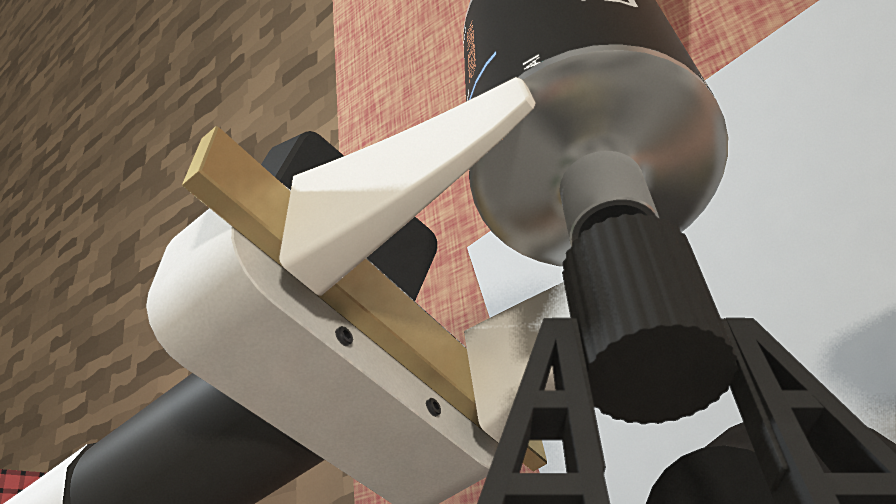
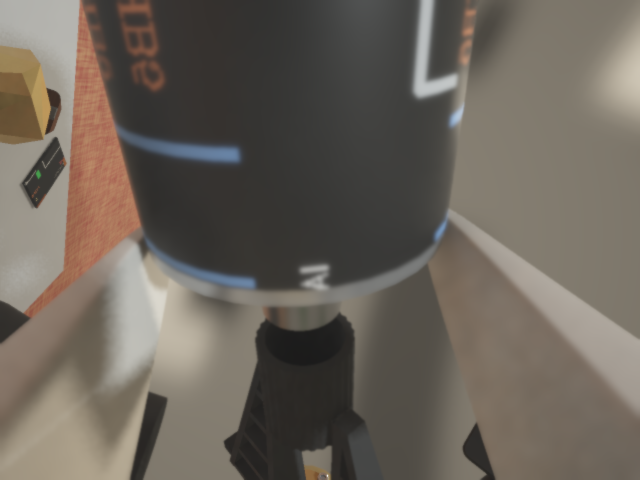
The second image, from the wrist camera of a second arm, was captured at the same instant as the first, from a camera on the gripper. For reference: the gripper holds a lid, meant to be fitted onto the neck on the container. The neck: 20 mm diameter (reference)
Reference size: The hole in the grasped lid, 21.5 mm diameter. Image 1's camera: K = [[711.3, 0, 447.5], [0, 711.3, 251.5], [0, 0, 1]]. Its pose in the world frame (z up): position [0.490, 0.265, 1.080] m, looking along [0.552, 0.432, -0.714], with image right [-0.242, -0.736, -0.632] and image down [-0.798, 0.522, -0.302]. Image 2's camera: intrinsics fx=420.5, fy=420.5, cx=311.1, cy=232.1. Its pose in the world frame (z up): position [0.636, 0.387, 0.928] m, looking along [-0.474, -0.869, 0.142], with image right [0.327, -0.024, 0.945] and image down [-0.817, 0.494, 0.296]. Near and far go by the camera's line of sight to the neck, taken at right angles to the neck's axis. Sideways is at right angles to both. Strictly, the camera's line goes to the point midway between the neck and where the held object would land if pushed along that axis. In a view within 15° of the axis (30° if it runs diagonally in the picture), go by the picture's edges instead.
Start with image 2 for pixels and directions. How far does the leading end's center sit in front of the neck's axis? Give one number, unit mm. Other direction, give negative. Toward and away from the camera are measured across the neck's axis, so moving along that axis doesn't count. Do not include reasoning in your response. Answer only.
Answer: -1
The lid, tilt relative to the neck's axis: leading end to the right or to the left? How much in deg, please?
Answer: 0 deg
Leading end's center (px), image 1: [626, 264]
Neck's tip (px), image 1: [615, 234]
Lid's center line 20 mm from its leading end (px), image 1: [646, 334]
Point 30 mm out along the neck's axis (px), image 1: [644, 333]
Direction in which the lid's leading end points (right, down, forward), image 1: [0.00, -0.64, 0.77]
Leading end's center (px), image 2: [305, 334]
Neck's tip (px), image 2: [301, 304]
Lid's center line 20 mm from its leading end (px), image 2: [307, 386]
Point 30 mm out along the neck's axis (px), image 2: [306, 386]
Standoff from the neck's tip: 11 mm
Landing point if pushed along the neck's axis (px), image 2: [303, 302]
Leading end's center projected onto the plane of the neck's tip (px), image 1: [616, 232]
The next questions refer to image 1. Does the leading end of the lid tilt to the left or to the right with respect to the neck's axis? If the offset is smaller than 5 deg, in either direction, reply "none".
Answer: none
